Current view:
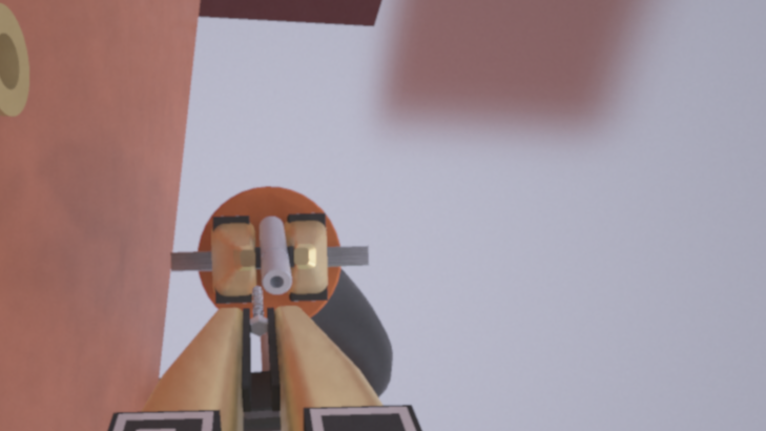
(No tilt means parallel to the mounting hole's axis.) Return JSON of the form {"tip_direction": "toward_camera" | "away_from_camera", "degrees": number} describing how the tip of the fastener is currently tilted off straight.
{"tip_direction": "away_from_camera", "degrees": 2}
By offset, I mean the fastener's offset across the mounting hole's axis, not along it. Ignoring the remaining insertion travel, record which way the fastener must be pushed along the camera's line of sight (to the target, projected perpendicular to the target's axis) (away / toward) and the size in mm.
Away, 2.9 mm
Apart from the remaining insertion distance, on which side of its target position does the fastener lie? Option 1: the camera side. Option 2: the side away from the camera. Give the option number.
1
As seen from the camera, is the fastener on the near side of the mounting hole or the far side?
near
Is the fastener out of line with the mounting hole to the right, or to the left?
left
